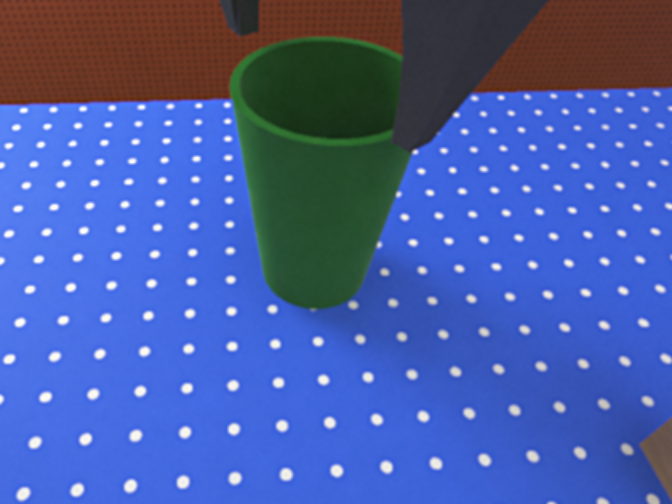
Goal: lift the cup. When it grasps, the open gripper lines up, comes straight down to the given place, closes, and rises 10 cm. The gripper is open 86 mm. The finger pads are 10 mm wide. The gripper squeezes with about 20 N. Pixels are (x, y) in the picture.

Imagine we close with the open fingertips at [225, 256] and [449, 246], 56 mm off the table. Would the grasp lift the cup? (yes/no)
no
